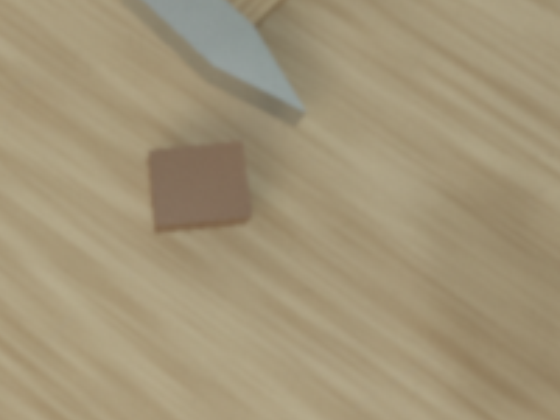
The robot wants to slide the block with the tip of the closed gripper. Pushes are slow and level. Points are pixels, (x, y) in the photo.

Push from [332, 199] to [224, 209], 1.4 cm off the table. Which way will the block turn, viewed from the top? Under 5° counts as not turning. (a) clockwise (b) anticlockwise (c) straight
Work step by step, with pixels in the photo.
In the photo, it goes mostly left.
The center of mass is at [197, 188].
The push's line passes below the center of mass.
Pushing left, below the center of mass, turns it clockwise.
Answer: a
